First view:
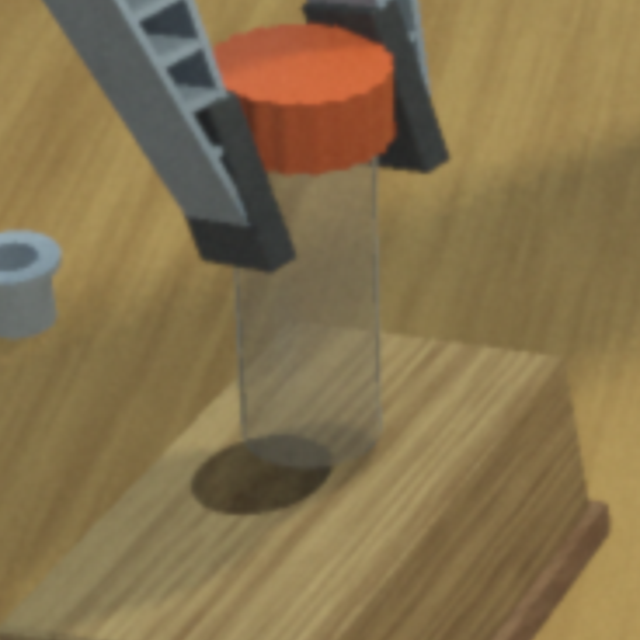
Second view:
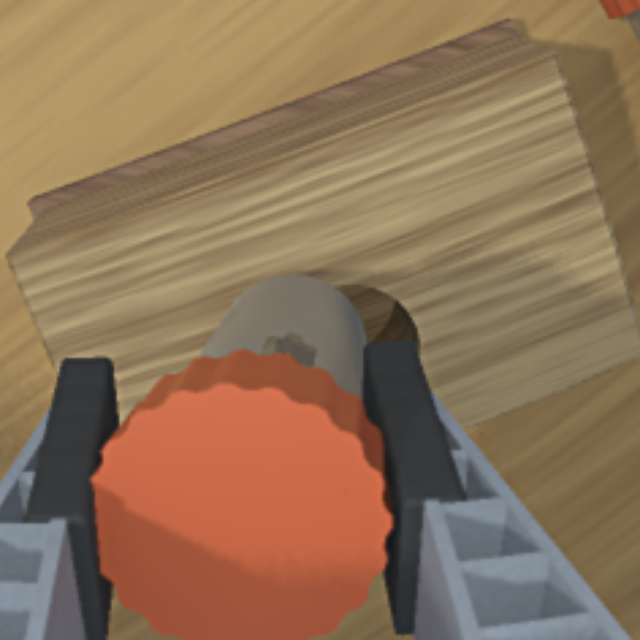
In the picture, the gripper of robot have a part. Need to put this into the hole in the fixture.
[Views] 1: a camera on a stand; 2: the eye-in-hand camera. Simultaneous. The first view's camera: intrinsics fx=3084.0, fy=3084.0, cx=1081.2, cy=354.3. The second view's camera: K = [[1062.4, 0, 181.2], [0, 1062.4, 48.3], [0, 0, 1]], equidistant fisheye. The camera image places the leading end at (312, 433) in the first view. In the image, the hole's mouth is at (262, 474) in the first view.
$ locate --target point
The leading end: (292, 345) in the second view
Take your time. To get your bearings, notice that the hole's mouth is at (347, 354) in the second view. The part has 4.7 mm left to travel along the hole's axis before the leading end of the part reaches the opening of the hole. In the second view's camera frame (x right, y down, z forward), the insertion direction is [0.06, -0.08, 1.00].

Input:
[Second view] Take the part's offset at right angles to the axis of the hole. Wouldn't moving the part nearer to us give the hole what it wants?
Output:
No
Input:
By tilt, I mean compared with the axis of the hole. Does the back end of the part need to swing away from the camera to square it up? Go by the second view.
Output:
Yes
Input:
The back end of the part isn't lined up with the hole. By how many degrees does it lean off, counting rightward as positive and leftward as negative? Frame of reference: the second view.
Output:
-5°
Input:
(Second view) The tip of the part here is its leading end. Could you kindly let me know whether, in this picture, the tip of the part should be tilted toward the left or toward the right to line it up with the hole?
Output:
The tip should be tilted toward the left.
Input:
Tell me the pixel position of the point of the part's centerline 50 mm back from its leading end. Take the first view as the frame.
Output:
(304, 197)
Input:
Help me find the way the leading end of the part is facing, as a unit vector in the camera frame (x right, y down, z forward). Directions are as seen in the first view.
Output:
[-0.10, 0.85, 0.52]
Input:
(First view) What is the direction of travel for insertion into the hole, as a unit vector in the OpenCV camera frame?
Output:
[0.05, 0.84, 0.54]
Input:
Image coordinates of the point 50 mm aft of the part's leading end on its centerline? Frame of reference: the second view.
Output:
(262, 443)
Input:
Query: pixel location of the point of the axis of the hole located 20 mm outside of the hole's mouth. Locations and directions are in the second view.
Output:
(358, 398)
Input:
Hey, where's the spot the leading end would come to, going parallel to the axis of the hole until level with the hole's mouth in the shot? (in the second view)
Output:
(291, 336)
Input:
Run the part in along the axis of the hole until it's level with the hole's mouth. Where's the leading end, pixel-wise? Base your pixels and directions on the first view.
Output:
(316, 454)
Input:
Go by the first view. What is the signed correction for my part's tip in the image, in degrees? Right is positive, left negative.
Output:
9°
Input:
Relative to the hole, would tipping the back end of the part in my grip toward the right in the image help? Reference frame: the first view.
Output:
No
